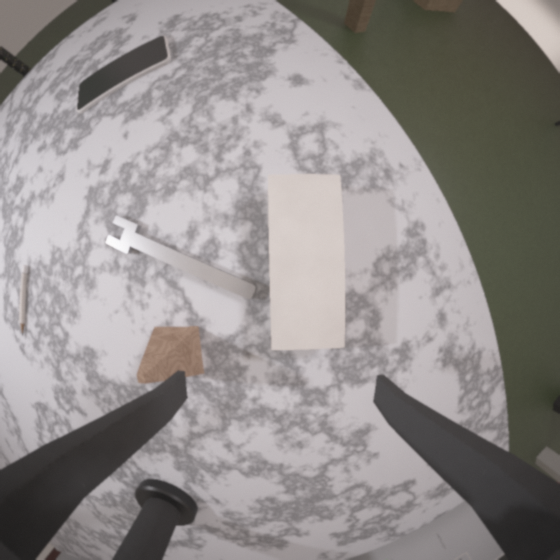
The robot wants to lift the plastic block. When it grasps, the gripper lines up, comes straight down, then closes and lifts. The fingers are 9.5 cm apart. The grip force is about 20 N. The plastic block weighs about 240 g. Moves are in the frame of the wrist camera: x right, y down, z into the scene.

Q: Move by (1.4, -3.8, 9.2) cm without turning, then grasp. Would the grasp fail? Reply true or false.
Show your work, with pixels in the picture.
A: Open fingertips: (239, 298) and (354, 300)
Their height above the table: 1.9 cm
Way in: clear.
The fingers overlap it by 1.4 cm from their tips.
Width at the pads: 5.7 cm
Once gripped, the pads press on it head-on.
Weight: about 240 g
Center of mass: (305, 261), 3.1 cm horizontally from the middle of where it's gripped
The pads can hold that.
Answer: false
